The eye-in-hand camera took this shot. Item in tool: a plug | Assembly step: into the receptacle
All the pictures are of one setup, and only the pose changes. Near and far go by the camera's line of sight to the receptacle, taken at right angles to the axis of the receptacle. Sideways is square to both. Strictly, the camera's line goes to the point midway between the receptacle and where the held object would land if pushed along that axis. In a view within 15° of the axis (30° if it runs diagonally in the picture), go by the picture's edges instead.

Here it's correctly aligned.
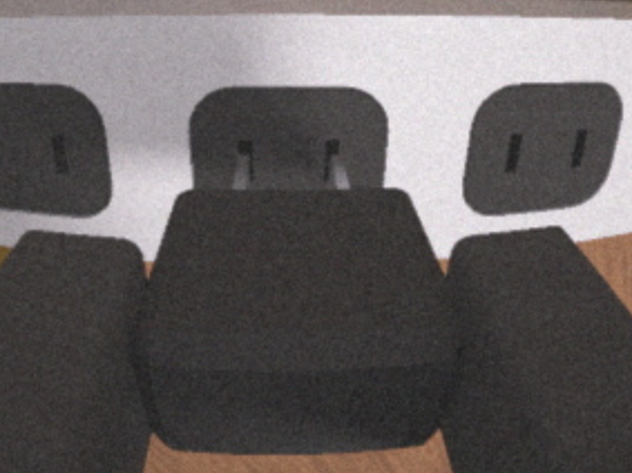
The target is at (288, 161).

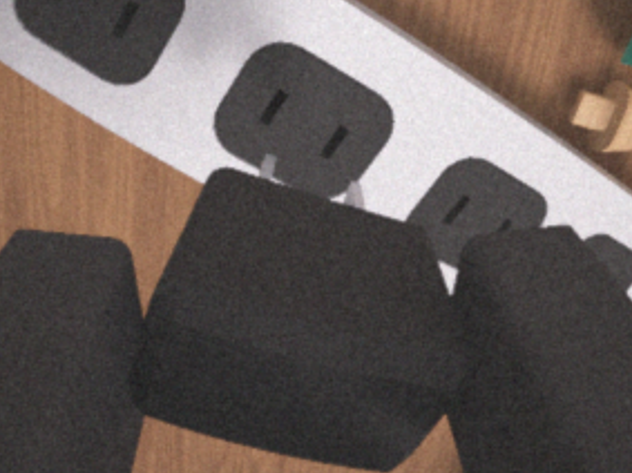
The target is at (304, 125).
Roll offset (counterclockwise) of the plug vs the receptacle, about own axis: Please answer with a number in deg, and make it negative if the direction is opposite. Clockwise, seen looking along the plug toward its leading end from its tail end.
+13.7

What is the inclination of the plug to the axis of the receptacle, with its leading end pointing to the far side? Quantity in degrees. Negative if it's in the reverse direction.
+4.4

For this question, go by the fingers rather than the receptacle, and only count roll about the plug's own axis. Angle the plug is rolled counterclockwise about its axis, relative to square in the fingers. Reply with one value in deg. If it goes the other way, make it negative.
-18.3

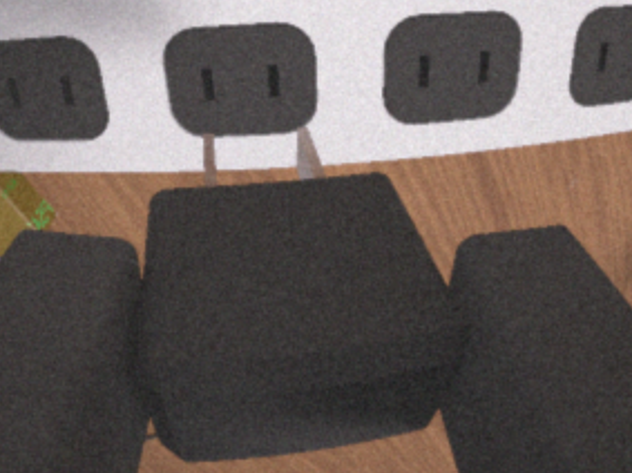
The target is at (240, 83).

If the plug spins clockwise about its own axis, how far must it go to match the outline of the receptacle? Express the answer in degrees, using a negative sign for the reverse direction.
-3.4

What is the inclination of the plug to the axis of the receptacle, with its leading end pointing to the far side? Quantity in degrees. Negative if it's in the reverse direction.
-1.7

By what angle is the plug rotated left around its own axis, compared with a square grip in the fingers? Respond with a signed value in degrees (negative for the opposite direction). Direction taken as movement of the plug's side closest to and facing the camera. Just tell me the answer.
-0.2

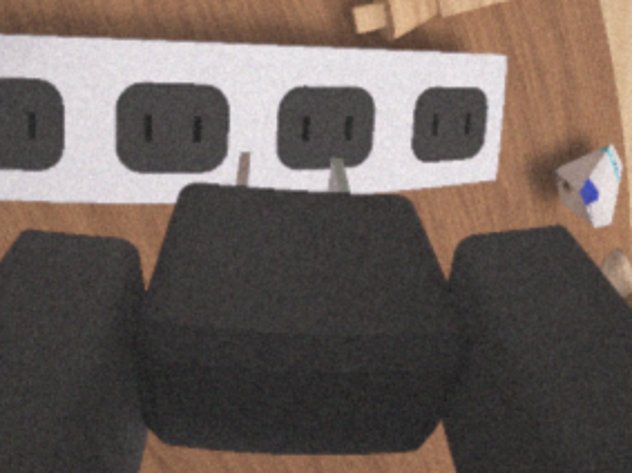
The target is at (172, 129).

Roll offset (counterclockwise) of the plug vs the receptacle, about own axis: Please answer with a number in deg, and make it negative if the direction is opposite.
0.0

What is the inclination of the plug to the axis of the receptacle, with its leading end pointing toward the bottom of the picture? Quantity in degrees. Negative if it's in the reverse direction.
-12.6

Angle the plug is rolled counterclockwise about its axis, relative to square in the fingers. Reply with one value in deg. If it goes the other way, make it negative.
-4.8

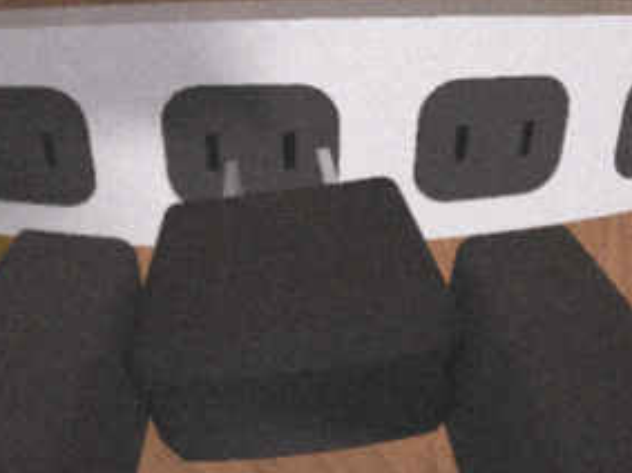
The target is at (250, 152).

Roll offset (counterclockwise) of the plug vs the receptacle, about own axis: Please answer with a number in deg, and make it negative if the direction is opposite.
+6.1

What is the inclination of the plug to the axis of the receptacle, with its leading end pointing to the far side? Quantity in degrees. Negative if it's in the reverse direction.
+0.2

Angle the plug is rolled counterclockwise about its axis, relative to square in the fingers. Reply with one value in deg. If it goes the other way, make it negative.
+7.4

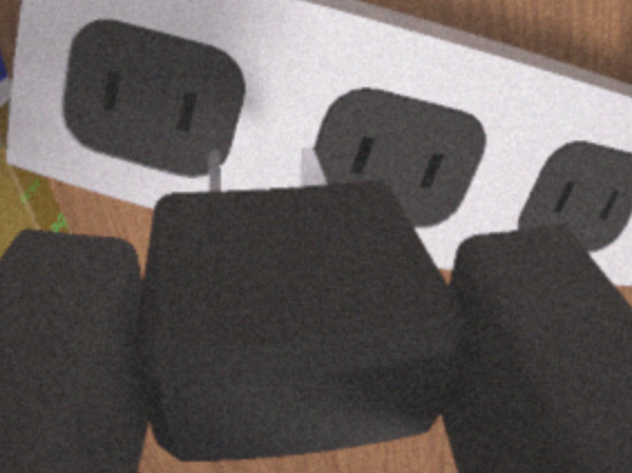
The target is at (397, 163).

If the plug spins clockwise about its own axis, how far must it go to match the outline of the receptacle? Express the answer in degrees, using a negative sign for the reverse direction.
+15.2

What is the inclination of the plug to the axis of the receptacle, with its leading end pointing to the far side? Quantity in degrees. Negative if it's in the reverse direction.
-3.6

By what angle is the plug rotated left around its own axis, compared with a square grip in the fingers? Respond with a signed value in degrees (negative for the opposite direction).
-0.1

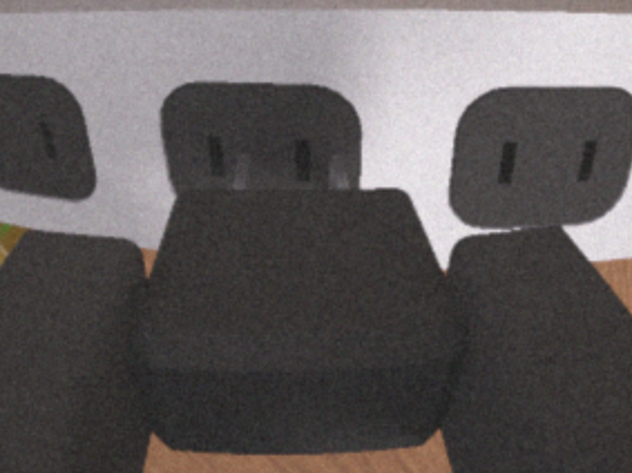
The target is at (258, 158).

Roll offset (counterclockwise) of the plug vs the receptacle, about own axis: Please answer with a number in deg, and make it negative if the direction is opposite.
-2.2

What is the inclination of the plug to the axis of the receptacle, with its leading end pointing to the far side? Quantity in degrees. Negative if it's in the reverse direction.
+5.7

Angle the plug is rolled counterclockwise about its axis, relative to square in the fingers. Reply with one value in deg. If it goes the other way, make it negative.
0.0

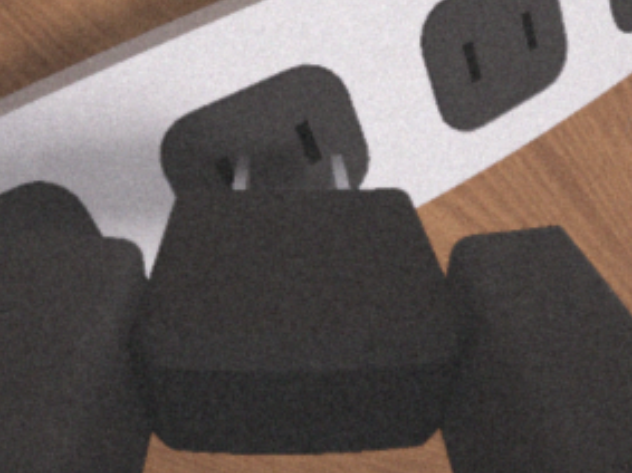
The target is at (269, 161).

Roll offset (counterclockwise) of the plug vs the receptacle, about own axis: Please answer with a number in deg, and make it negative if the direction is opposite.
-21.1

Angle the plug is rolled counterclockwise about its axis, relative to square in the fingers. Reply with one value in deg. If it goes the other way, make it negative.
0.0
